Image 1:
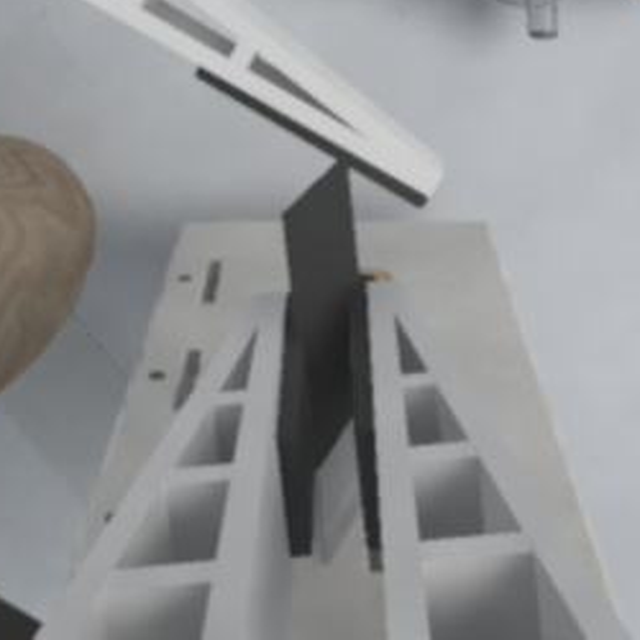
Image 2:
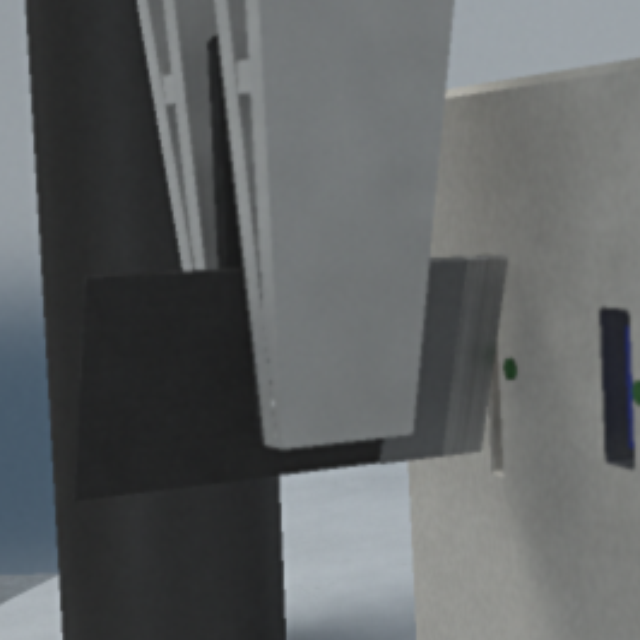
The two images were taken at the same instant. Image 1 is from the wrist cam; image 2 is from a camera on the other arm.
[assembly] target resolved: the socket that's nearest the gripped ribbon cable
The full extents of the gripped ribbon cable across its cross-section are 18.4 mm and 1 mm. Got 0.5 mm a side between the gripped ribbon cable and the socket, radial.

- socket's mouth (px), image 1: (376, 519)
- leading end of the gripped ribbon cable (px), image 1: (352, 515)
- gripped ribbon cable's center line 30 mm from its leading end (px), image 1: (322, 241)
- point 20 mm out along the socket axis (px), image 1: (376, 339)
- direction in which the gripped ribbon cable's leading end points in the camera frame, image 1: [0.10, 0.98, 0.18]
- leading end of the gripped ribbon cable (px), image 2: (491, 354)
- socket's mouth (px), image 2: (492, 365)
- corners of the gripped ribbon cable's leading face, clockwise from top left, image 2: (502, 254), (508, 258), (481, 451), (476, 447)
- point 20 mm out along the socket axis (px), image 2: (275, 385)
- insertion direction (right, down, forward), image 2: [0.86, -0.07, 0.50]
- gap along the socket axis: 1 mm
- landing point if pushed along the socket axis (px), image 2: (503, 353)
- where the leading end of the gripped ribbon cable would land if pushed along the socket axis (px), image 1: (352, 525)
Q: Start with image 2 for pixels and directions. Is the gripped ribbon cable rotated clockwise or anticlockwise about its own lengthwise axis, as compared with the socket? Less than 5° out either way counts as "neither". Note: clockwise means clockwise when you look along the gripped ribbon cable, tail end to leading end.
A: clockwise
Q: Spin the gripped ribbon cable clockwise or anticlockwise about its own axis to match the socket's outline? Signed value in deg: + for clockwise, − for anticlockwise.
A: -18
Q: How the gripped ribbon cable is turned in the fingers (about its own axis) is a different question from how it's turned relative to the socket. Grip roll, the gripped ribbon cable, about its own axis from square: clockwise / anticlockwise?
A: clockwise
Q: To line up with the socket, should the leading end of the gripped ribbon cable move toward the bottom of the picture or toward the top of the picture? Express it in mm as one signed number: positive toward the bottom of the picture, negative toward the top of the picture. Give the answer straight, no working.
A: 1
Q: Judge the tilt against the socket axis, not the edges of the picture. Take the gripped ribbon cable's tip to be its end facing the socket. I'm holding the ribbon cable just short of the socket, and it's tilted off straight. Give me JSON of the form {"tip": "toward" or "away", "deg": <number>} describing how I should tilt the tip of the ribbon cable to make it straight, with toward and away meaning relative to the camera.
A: {"tip": "toward", "deg": 6}
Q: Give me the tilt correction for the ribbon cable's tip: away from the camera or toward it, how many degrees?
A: Toward the camera, 6°
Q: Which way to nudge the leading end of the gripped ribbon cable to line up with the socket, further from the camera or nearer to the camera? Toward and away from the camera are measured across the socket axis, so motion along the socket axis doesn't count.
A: further
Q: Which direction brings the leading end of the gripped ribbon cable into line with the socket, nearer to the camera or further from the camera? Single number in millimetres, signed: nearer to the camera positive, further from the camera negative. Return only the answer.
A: -3
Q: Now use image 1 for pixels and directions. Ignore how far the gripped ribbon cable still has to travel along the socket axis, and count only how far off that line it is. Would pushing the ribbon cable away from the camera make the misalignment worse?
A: No
